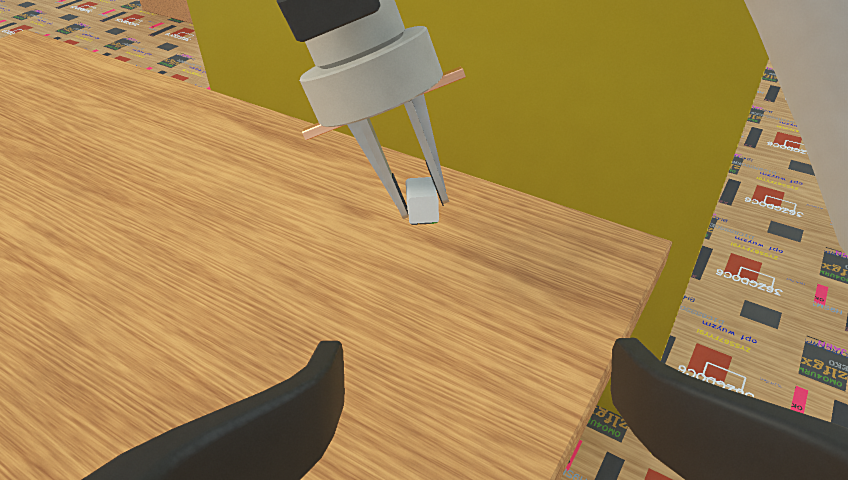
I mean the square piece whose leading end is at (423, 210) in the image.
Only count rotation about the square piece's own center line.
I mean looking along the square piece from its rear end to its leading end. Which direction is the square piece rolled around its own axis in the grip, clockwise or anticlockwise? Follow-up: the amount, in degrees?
18.1° anticlockwise
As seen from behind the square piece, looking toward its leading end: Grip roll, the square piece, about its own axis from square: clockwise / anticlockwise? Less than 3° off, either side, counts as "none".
anticlockwise
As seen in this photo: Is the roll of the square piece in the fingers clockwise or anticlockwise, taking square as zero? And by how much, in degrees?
18.1° clockwise
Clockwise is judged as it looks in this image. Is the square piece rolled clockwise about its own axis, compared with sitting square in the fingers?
yes
